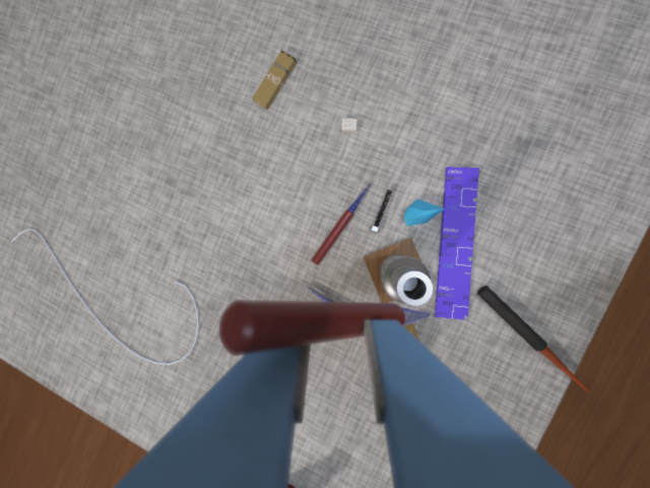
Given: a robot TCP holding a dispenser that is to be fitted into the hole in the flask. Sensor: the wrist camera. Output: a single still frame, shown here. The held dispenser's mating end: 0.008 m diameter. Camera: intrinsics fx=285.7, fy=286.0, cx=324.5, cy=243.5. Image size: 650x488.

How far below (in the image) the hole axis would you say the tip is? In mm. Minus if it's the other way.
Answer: 5.6

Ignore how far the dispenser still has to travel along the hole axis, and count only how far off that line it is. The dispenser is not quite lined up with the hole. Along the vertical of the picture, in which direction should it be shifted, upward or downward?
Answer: Upward

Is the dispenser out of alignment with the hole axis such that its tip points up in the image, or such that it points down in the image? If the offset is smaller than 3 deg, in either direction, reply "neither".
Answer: down

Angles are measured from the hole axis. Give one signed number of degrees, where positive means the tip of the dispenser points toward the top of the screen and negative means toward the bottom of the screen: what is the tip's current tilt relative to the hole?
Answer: -9

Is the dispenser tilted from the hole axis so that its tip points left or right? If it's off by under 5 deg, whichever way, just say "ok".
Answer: right
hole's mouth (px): [414, 288]
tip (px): [428, 315]
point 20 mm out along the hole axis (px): [420, 294]
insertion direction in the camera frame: [0.16, 0.01, 0.99]
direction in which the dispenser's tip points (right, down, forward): [0.63, 0.17, 0.76]

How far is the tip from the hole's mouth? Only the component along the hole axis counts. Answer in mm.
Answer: Unclear from nearly end-on: roughly 37 to 56 mm. A side view would settle it.
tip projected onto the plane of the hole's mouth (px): [414, 297]
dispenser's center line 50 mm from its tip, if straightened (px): [464, 358]
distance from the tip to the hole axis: 5.6 mm
